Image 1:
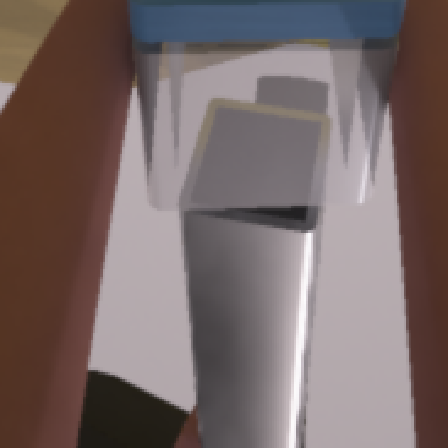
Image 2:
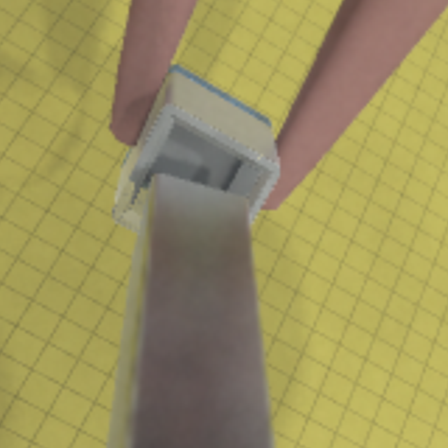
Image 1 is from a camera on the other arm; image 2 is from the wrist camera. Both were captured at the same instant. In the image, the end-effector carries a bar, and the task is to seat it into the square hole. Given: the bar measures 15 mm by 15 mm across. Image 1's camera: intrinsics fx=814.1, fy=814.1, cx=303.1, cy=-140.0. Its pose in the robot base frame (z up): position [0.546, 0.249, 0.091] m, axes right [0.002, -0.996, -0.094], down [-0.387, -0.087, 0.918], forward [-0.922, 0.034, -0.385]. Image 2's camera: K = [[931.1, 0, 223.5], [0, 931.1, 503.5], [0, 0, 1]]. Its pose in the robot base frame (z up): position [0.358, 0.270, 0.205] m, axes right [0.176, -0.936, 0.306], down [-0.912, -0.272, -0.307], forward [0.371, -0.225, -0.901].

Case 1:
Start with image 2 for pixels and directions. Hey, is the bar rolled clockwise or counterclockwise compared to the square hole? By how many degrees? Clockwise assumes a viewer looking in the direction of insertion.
12.9° counterclockwise

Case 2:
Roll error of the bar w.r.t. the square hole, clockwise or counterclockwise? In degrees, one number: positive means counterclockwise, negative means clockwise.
12.9

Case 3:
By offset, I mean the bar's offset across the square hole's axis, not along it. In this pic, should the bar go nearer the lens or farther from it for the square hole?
Nearer

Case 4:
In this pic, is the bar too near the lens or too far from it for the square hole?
Too far

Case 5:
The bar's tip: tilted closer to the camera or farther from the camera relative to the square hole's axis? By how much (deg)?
0.8° closer

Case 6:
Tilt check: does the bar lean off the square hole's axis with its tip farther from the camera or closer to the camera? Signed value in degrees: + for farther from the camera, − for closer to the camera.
-0.8

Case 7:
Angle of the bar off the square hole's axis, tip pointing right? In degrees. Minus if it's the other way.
-0.5
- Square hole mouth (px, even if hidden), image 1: (259, 112)
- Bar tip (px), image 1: (258, 160)
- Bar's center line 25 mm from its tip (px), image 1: (257, 274)
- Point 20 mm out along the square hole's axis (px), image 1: (255, 221)
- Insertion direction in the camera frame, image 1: [0.05, -0.82, -0.58]
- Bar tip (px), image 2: (189, 231)
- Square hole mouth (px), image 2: (195, 194)
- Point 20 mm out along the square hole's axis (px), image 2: (193, 241)
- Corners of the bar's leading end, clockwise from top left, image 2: (153, 170), (250, 198), (222, 287), (130, 263)
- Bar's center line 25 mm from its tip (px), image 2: (187, 305)
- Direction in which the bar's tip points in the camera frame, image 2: [-0.02, -0.62, 0.78]
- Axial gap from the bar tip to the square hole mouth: 11.2 mm
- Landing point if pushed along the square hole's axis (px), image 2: (190, 205)
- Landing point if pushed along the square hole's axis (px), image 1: (261, 95)
